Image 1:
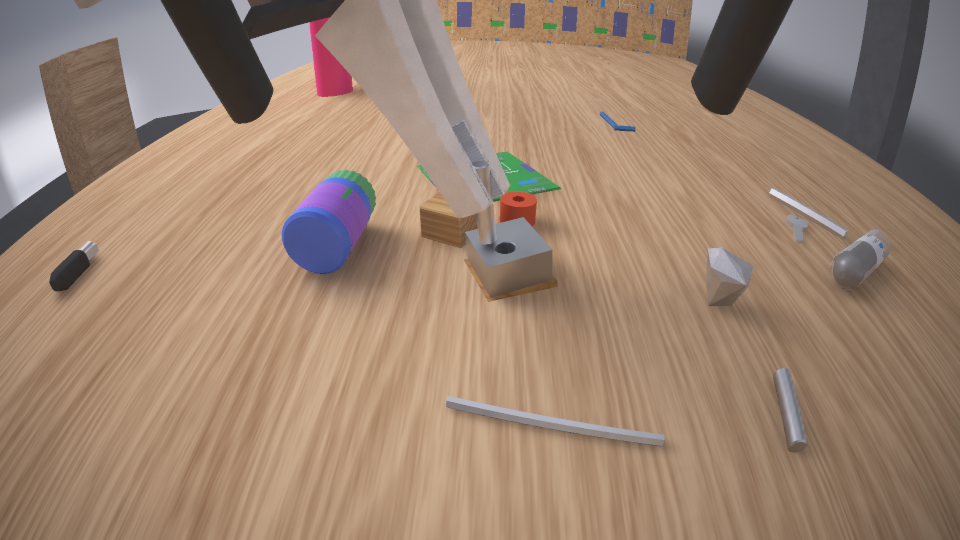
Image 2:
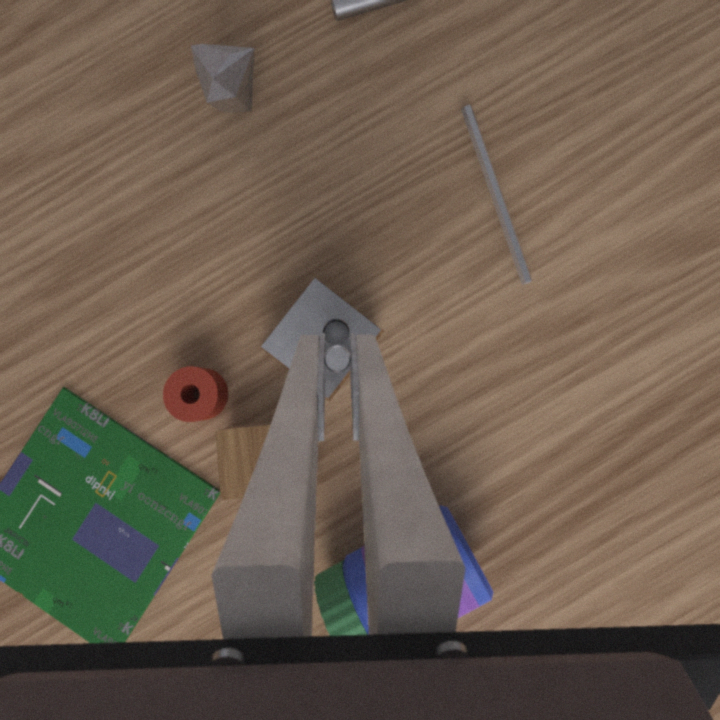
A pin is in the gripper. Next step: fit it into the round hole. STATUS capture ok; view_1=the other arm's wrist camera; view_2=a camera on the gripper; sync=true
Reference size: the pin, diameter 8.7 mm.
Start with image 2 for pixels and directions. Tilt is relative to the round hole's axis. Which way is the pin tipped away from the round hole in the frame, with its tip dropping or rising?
rising
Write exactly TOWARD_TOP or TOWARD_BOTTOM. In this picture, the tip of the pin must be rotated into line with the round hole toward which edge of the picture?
TOWARD_BOTTOM
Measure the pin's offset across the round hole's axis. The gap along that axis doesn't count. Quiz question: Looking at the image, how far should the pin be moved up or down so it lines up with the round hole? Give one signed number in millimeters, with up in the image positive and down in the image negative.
+9.2 mm
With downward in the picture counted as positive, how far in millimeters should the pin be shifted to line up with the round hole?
-9.2 mm
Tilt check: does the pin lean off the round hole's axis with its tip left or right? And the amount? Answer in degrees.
right, 1°
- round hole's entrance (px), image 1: [505, 247]
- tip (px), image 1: [487, 240]
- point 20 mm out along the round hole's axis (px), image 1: [503, 211]
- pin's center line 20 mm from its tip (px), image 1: [483, 204]
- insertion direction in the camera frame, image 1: [0.09, 0.79, 0.60]
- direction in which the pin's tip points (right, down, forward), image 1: [0.11, 0.81, 0.57]
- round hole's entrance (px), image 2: [336, 332]
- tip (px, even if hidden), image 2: [338, 355]
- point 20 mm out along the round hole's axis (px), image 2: [336, 329]
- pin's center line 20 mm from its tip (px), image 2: [338, 356]
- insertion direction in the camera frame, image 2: [-0.04, -0.01, 1.00]
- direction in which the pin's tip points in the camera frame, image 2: [-0.03, -0.04, 1.00]
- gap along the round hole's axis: 2.0 mm
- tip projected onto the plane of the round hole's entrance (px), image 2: [338, 355]
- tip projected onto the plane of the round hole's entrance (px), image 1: [488, 244]
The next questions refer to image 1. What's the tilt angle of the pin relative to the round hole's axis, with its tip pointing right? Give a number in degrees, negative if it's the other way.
1
